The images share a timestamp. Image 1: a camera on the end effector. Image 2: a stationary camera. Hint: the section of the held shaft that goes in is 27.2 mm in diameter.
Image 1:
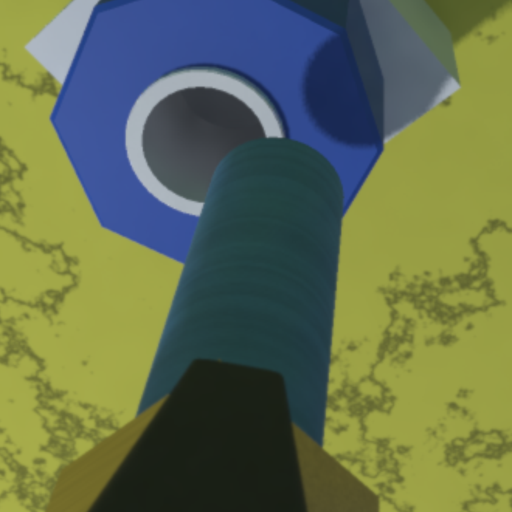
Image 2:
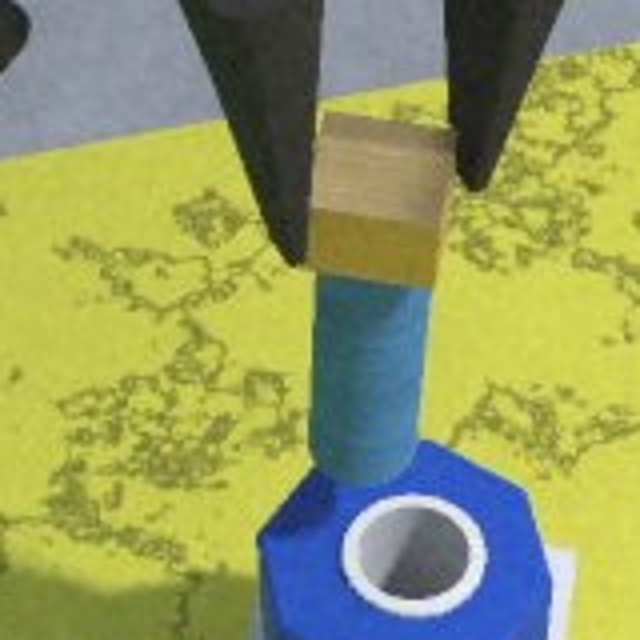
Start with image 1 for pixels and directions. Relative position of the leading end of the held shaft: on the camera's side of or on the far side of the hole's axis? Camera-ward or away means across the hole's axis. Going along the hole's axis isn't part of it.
camera's side
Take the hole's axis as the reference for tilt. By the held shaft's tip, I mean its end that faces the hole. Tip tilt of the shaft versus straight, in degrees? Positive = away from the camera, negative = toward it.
-3°
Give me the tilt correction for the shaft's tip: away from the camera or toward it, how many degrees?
Away from the camera, 3°
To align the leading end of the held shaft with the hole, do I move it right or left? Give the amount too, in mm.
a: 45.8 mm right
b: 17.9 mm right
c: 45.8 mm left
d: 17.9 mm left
d
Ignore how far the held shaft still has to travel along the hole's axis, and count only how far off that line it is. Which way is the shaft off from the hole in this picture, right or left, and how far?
Right, 17.9 mm
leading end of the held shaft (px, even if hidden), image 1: (277, 192)
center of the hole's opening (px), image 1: (204, 146)
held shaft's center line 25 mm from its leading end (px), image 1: (264, 259)
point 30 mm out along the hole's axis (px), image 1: (181, 206)
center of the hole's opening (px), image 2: (413, 552)
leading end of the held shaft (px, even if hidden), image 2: (361, 448)
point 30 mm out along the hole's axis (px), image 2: (415, 484)
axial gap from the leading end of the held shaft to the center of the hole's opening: 26.1 mm
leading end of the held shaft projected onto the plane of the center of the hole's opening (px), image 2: (361, 507)
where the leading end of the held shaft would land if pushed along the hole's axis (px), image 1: (288, 141)
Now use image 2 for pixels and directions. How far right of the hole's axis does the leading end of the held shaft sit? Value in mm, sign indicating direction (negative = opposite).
-13.6
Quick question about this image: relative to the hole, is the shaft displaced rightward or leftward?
It's displaced leftward.
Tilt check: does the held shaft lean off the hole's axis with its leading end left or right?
left
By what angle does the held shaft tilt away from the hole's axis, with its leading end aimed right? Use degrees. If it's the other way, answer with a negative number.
-3
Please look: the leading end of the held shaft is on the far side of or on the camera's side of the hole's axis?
far side
